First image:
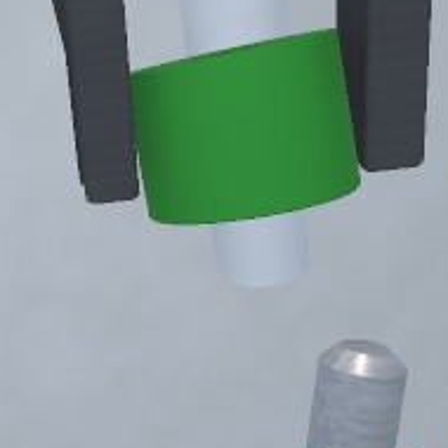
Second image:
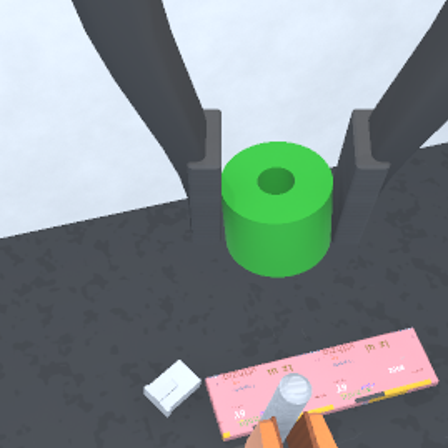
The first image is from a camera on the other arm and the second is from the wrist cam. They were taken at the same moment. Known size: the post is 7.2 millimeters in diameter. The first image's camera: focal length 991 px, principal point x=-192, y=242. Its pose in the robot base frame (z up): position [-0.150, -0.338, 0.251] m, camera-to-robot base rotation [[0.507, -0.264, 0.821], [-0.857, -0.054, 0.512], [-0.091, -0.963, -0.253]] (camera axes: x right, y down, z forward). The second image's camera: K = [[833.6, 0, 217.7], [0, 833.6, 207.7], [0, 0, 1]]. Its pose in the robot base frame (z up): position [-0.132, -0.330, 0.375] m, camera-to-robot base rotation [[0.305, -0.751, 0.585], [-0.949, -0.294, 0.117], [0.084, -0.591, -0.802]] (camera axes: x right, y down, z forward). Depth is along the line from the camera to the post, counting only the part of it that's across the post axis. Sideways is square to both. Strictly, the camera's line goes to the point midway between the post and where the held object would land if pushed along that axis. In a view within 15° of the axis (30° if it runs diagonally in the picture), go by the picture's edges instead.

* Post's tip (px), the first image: x=365, y=347
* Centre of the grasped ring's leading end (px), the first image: x=251, y=200
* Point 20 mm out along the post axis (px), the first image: x=398, y=127
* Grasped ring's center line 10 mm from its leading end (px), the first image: x=237, y=120
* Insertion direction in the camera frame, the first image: [0.00, 0.97, 0.26]
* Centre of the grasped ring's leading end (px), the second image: x=278, y=235
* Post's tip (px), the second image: x=297, y=385
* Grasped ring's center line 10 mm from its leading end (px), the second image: x=277, y=206
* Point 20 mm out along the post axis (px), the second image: x=323, y=339
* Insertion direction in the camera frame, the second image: [-0.17, 0.60, 0.78]
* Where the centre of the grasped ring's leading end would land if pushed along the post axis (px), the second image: x=272, y=251
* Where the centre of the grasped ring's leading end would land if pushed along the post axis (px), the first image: x=245, y=249
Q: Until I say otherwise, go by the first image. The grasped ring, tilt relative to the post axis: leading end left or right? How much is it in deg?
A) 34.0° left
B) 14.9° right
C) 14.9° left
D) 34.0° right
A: B
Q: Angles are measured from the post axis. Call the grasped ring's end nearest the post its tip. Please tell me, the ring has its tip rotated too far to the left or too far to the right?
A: Too far to the right.
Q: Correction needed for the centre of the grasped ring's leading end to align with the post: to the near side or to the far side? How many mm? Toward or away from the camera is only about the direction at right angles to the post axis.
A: Near side, 32 mm
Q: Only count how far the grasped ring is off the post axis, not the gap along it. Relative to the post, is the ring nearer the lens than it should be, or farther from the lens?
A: Farther
